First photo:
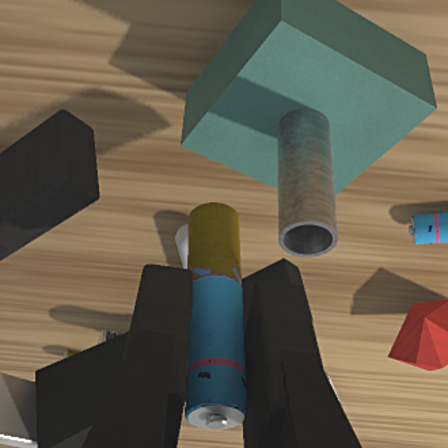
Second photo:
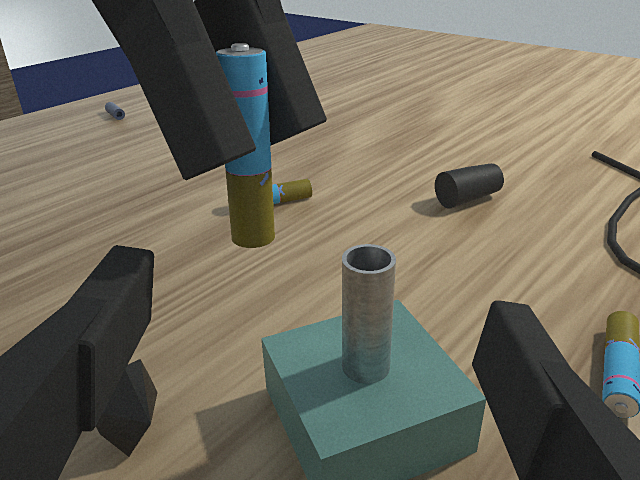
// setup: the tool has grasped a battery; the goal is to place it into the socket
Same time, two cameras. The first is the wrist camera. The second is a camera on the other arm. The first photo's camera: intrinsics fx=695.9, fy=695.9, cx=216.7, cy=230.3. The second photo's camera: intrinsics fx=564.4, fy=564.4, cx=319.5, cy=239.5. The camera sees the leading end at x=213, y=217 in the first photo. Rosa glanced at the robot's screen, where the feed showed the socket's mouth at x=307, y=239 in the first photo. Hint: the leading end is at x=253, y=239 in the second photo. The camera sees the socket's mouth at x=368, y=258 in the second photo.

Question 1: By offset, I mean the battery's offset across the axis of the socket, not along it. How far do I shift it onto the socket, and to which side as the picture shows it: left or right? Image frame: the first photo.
20.9 mm to the right

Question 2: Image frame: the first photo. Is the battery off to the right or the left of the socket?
It's off to the left.

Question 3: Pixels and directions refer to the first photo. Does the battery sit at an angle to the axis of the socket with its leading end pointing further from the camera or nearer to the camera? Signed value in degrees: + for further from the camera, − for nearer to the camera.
1

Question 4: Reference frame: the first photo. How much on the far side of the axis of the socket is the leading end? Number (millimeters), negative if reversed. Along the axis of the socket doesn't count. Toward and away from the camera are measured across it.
-20.6

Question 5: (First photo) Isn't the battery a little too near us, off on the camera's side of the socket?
Yes

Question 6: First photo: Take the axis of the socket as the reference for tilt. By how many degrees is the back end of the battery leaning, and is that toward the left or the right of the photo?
4°, toward the right.

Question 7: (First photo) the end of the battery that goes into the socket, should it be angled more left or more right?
right

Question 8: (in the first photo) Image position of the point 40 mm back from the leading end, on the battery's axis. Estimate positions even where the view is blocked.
x=215, y=396

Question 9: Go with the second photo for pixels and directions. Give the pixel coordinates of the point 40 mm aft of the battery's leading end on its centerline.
x=241, y=70

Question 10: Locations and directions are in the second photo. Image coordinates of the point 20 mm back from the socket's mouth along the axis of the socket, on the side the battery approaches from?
x=370, y=189

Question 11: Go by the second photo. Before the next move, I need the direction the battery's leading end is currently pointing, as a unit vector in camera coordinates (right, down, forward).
[0.01, 0.89, 0.46]

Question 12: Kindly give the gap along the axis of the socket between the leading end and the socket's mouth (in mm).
10.1 mm

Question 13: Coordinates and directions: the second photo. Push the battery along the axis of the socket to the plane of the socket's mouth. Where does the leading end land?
x=256, y=273

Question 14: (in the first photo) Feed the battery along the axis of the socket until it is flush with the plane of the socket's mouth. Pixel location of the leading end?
x=216, y=181
